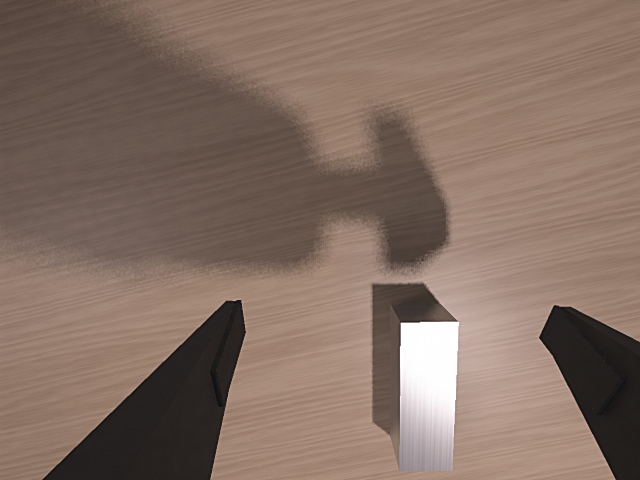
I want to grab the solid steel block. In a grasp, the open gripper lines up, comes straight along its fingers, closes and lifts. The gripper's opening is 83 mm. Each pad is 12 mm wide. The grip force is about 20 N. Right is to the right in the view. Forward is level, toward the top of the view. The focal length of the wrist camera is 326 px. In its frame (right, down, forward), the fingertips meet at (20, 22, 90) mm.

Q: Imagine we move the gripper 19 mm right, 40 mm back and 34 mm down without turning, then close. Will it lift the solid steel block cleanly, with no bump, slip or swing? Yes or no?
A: Yes

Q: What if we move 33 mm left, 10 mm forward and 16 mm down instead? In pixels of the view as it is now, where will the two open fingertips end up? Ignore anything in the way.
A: (153, 267) and (411, 271)
